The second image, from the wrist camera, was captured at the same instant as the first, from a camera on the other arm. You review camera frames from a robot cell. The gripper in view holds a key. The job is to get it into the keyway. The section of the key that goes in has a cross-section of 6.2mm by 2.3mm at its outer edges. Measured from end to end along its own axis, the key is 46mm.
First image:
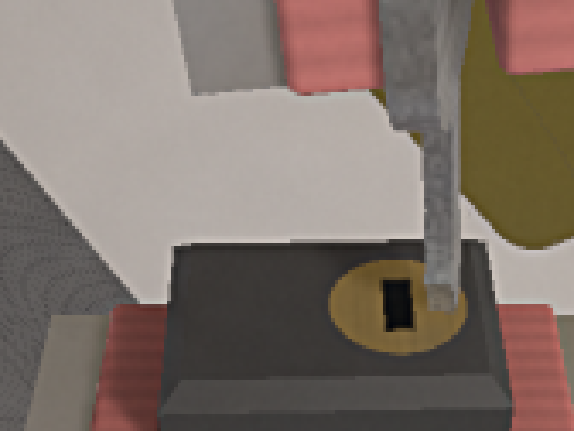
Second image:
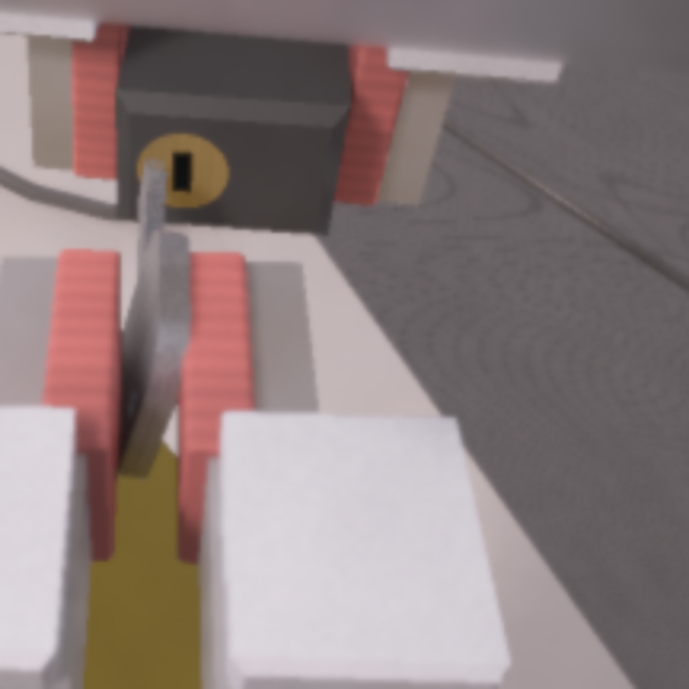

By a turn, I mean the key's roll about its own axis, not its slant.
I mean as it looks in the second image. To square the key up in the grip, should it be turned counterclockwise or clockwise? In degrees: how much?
counterclockwise, 12 degrees
